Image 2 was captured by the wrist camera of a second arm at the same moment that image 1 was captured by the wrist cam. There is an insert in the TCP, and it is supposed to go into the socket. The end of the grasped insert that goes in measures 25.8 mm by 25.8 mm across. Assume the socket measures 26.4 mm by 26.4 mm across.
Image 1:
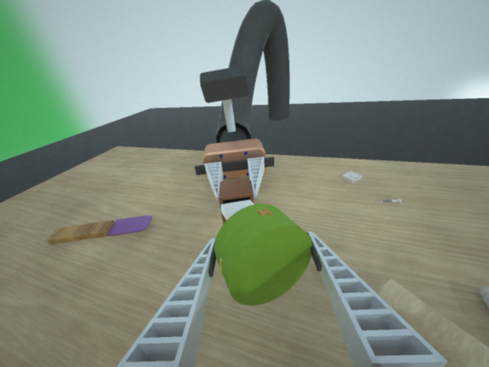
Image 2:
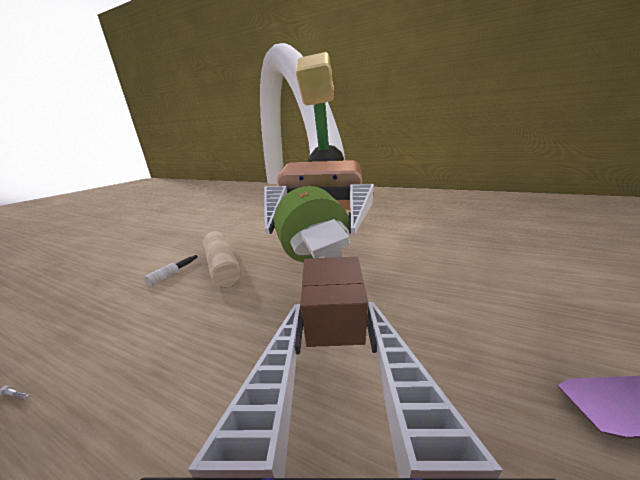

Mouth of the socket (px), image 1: [237, 210]
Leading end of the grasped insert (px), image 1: [235, 214]
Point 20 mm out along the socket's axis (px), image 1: [238, 223]
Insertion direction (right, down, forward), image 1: [-0.08, -0.42, 0.90]
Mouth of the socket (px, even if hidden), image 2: [331, 277]
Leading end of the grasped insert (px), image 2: [334, 258]
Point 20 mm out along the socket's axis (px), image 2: [330, 258]
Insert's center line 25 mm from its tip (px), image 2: [321, 239]
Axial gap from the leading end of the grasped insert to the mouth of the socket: 13.4 mm
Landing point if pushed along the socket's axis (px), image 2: [335, 271]
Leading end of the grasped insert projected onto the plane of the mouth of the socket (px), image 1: [234, 206]
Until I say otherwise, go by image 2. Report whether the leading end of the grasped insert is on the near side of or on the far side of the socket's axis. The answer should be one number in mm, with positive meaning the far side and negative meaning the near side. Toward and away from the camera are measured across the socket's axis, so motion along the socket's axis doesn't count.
-4.7
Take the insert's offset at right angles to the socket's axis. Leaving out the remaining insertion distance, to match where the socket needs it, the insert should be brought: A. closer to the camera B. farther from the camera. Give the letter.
B
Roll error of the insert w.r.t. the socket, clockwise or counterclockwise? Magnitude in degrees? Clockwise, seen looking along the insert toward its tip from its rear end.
9.0° clockwise
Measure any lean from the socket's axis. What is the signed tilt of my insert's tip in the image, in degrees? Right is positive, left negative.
19.2°
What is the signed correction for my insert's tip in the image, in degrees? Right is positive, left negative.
-19.2°
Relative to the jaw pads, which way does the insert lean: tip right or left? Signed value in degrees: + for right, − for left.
24.9
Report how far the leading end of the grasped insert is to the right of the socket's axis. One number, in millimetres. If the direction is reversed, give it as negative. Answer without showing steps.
2.4
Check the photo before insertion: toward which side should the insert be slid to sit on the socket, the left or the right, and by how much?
The left, 2.4 mm
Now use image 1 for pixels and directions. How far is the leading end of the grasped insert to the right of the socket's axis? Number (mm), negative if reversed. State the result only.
-2.6
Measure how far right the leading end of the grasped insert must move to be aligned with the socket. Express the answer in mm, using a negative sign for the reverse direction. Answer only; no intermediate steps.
2.6
